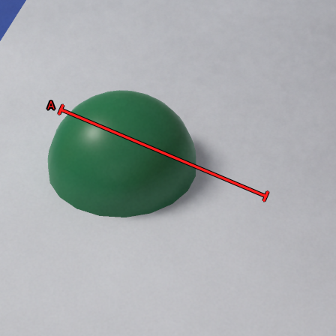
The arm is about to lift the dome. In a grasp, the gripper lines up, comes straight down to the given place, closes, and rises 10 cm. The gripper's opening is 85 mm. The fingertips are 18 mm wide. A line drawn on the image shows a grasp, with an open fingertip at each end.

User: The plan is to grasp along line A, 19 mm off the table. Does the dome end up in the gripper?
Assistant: No.
